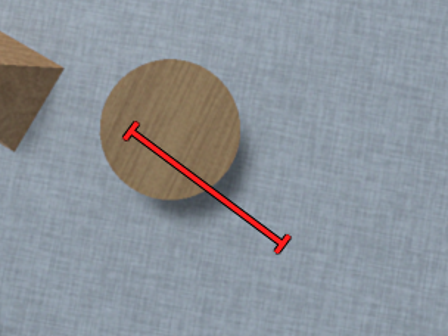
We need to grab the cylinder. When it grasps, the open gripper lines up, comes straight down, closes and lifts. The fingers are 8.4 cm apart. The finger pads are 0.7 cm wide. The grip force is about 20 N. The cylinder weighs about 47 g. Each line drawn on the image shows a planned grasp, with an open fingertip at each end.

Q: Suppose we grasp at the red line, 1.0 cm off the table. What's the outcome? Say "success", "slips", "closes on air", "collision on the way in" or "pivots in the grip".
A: collision on the way in
